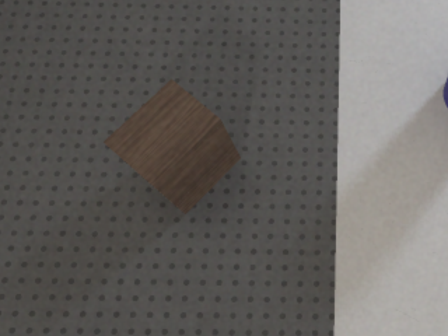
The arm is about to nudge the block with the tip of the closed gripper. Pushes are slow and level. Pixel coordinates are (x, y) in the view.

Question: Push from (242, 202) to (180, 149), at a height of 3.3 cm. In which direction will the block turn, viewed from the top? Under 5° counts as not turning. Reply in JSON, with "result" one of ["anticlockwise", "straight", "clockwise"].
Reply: {"result": "straight"}
